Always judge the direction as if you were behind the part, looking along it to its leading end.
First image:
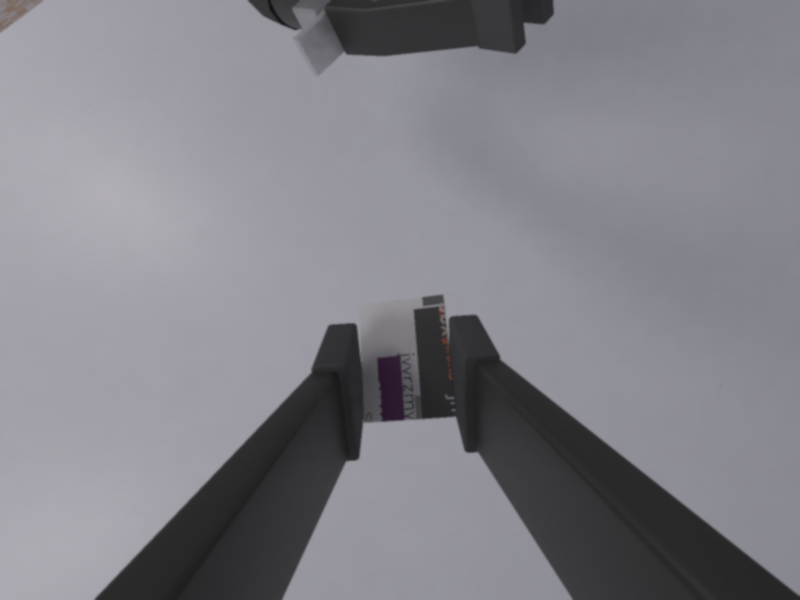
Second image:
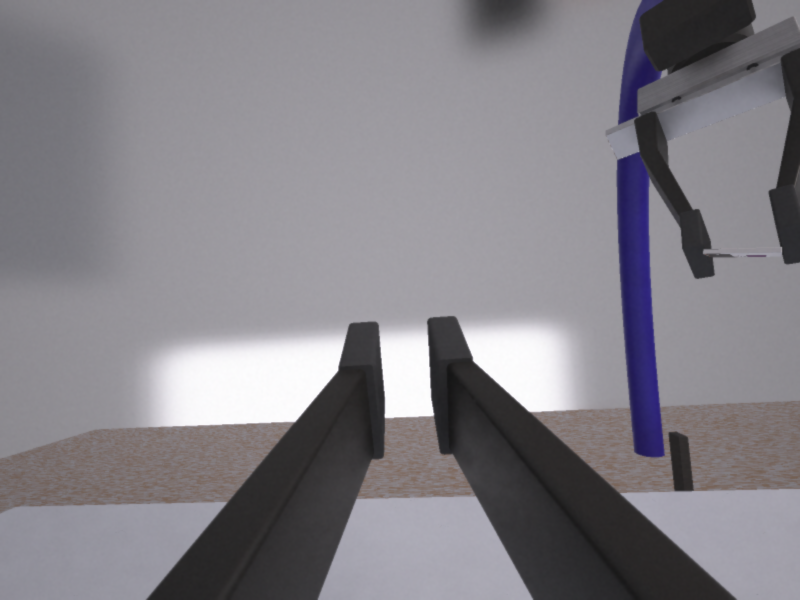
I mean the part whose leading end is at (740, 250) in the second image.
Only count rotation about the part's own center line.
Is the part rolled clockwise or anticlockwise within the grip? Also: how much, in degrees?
anticlockwise, 12°

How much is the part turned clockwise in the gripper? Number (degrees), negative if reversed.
-12
